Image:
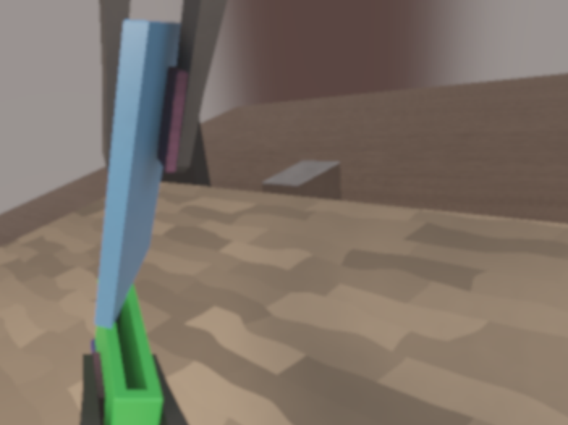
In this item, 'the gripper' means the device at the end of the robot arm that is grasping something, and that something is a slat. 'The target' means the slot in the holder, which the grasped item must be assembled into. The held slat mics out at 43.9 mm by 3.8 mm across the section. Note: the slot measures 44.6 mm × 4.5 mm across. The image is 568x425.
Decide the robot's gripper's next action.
Tilt the slat's tail end 2° to the left, pivoting on its leading end. Turn it 20° anticlockwise, as seen from its tail end. Shift the slat 1 mm to the right and 9 mm toward the viewer. Then slide it straight in.

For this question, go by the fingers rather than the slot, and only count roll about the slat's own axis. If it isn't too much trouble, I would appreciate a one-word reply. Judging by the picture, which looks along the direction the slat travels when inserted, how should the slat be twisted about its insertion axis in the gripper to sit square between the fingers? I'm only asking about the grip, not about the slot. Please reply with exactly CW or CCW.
CCW

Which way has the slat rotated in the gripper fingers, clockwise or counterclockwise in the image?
Clockwise

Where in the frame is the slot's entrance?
(124, 325)

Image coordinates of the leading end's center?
(126, 280)

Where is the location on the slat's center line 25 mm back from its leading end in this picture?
(139, 183)

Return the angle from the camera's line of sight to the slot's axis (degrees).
54

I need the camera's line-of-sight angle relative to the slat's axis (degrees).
61

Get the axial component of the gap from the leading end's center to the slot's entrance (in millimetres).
8

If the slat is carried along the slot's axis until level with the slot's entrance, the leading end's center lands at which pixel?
(123, 305)
